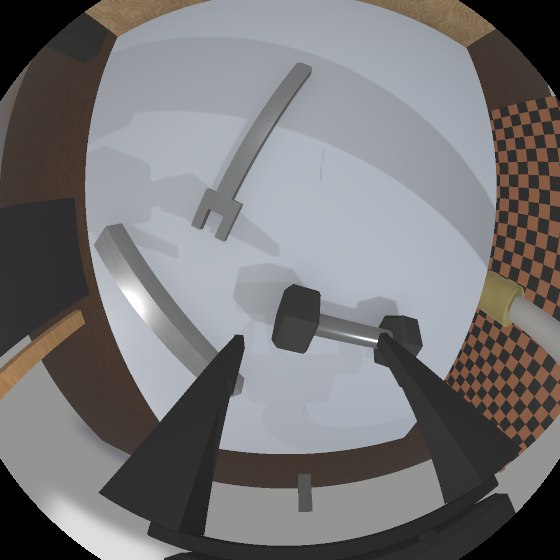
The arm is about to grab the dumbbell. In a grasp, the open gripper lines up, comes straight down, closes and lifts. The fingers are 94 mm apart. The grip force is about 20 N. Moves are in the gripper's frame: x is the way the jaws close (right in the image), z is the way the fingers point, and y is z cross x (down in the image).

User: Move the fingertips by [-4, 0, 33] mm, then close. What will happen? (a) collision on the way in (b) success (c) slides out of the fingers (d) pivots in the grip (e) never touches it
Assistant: e

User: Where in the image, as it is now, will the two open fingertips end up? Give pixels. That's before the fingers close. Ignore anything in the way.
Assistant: [246, 317] and [358, 317]

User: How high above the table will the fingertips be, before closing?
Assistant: 67 mm

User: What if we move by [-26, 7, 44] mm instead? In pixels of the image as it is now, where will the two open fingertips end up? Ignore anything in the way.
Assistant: [224, 317] and [330, 318]

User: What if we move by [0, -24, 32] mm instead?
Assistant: [249, 291] and [368, 292]
